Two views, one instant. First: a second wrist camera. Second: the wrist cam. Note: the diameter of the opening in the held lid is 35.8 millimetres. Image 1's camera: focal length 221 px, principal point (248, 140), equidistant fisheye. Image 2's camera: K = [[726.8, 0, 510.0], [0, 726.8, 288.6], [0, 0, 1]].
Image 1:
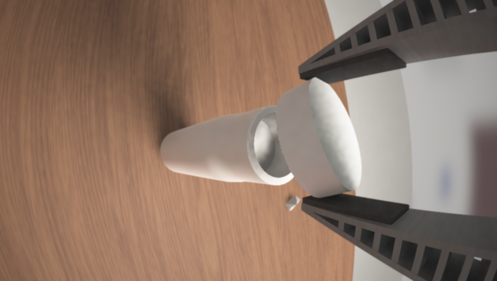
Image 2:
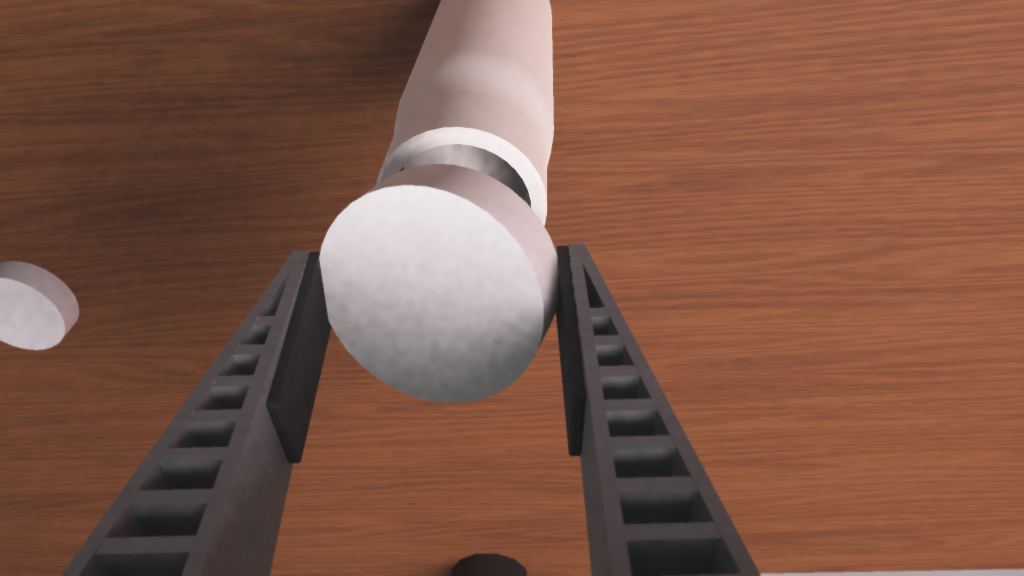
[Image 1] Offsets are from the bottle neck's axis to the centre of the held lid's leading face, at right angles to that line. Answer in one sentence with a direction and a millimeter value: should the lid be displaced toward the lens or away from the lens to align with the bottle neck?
It should be displaced 2.4 mm away from the lens.
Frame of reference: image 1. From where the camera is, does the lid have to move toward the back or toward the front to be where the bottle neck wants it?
back
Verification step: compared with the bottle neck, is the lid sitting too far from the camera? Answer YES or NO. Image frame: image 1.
NO
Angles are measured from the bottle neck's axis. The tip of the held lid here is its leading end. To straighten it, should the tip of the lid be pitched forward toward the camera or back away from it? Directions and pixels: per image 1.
The tip should be pitched back away from the camera.
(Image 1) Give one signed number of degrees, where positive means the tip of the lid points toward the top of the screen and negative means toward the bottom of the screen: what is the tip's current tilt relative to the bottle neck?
-14
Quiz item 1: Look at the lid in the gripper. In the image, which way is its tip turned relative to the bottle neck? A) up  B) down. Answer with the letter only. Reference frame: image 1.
B
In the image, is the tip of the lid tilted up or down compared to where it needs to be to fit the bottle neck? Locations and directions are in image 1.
down
